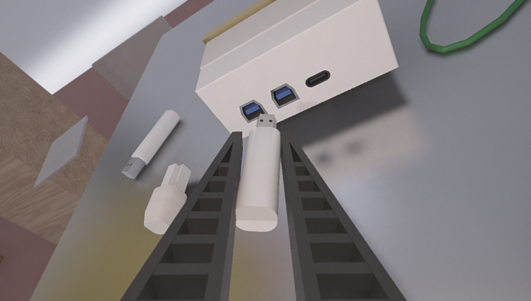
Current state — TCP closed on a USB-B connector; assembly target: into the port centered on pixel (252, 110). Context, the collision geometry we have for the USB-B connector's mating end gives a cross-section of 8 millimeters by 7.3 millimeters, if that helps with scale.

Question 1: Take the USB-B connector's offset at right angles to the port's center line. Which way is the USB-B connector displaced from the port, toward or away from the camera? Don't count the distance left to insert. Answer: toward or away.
toward
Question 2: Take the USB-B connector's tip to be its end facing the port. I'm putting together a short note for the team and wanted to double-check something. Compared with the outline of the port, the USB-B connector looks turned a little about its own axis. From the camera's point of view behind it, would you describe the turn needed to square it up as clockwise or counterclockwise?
Counterclockwise
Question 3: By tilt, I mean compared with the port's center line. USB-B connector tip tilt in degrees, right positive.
4
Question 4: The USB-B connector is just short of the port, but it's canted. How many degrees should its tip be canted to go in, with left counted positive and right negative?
+4°
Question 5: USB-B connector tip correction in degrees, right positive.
-4
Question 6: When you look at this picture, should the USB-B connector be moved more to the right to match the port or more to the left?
left
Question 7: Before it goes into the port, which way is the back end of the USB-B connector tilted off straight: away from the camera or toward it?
The back end is tilted 8° toward the camera.
